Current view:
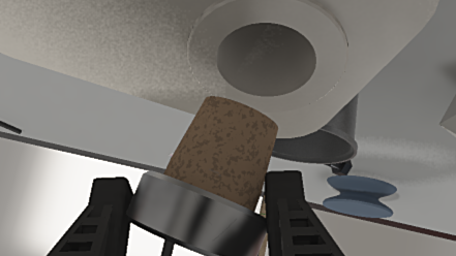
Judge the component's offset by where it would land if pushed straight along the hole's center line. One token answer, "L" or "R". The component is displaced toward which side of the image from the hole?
L

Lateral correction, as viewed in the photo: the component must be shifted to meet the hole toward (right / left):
Right

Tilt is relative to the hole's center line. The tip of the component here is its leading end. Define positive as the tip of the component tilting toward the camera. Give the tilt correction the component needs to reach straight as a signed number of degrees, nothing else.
-23

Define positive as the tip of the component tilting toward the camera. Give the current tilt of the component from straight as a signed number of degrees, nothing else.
23

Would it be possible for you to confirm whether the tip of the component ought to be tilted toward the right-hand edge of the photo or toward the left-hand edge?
It ought to be tilted toward the left-hand edge.

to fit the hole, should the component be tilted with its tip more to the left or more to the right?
left

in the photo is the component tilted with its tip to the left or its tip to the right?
right

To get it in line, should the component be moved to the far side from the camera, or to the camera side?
To the camera side, 4.7 mm.

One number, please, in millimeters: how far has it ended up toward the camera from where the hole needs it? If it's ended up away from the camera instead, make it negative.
-4.7 mm
